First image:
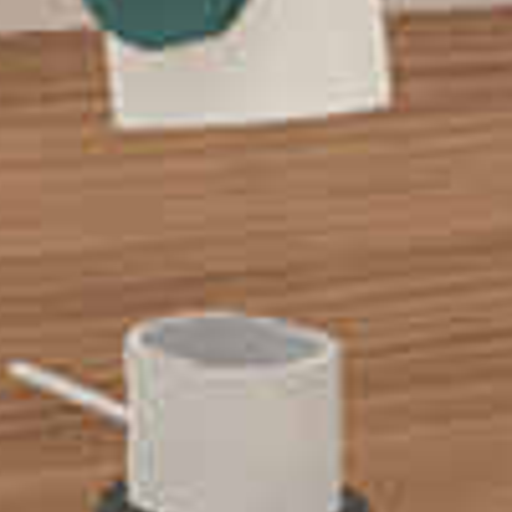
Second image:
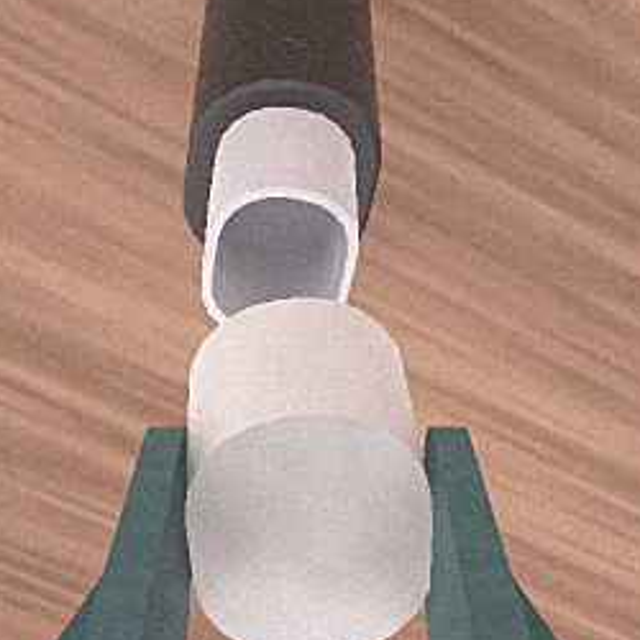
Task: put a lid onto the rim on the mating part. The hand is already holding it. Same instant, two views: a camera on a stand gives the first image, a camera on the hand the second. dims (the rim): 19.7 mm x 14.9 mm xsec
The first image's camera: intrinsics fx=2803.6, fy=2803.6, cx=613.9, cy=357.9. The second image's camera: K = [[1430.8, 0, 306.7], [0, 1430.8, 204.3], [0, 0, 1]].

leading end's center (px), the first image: [253, 116]
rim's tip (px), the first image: [232, 342]
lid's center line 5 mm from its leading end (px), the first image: [247, 58]
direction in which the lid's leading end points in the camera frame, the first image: [0.08, 0.98, 0.16]
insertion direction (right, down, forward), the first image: [-0.03, 0.96, 0.28]
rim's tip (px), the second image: [279, 267]
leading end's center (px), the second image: [299, 412]
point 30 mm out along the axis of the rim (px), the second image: [274, 488]
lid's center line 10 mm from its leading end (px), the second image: [305, 481]
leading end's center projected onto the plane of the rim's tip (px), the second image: [300, 274]
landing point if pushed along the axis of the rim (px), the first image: [255, 338]

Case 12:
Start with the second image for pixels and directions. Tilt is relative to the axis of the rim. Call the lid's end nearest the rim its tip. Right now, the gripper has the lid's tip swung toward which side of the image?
Left

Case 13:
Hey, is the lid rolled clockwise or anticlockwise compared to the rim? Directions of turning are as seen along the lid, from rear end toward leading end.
anticlockwise

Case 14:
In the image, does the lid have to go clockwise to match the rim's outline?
Yes.

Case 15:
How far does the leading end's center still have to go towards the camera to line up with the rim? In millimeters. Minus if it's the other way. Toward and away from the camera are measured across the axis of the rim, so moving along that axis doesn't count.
+0.8

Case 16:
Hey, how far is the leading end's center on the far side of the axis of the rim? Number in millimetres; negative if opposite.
+0.8

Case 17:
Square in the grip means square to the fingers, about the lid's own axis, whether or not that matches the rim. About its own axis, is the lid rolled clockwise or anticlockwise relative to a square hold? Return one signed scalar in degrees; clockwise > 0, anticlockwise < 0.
-4.3

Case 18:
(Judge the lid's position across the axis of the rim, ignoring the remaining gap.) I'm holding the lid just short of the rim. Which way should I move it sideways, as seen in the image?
Left.

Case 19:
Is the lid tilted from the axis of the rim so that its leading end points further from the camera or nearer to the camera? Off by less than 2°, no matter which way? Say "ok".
further

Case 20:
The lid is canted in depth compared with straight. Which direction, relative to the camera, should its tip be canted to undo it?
Toward the camera
